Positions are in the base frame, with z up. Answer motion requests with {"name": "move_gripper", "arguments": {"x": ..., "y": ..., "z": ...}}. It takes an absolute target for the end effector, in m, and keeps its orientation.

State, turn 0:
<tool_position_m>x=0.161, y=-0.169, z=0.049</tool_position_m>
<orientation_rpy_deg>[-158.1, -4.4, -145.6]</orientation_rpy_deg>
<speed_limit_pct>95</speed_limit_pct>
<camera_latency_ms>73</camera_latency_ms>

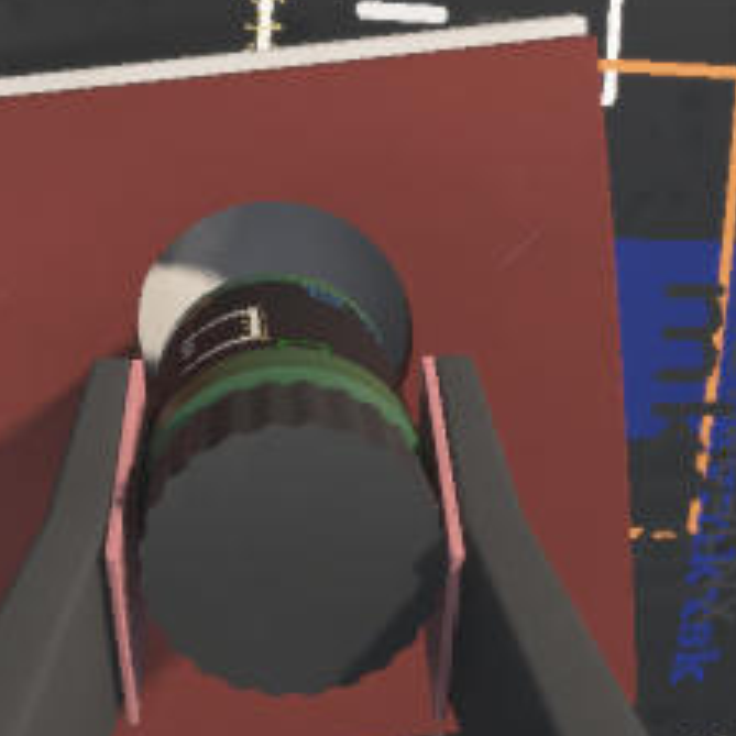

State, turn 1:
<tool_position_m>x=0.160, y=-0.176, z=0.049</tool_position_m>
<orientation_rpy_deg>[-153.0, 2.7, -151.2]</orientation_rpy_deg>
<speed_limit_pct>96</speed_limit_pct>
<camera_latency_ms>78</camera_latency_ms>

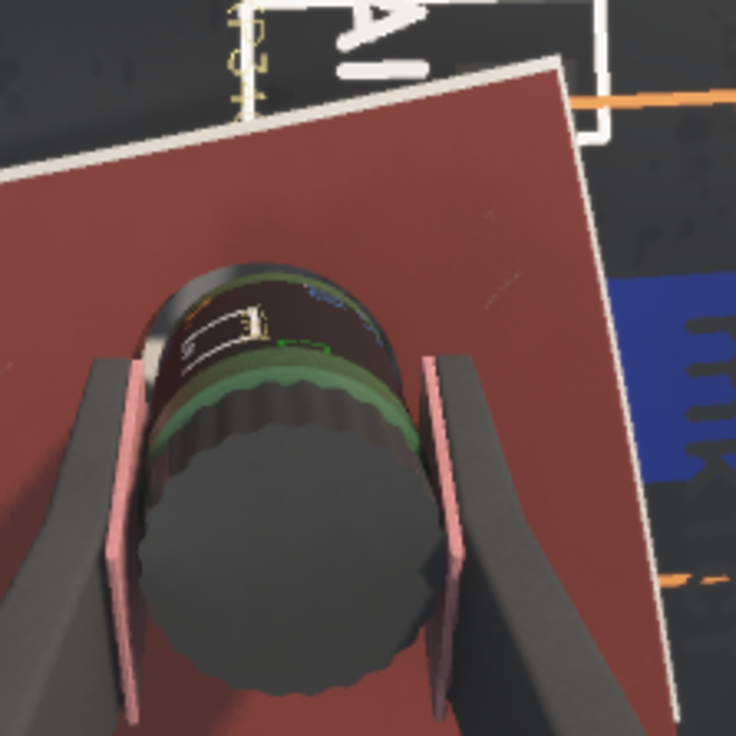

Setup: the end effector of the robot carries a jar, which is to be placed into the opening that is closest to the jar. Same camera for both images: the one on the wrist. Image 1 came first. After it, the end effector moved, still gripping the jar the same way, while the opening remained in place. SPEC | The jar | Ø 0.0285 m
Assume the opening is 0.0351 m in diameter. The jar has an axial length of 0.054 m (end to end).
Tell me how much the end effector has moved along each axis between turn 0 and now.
x=-0.001, y=-0.007, z=0.000
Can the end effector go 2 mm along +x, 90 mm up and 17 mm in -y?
{"name": "move_gripper", "arguments": {"x": 0.162, "y": -0.193, "z": 0.139}}
